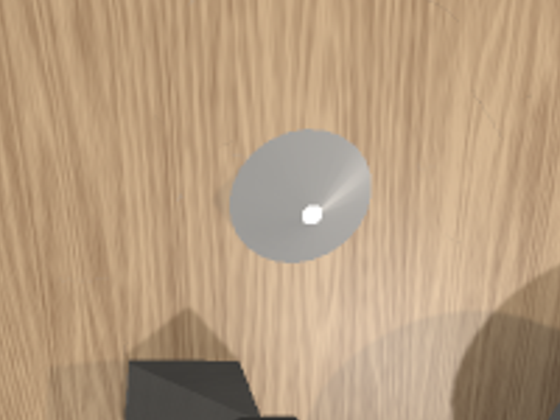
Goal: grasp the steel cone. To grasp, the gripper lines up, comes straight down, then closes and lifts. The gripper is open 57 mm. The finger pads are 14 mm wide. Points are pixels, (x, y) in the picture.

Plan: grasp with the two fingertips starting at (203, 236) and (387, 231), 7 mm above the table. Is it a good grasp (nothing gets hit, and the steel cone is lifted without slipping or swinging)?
No
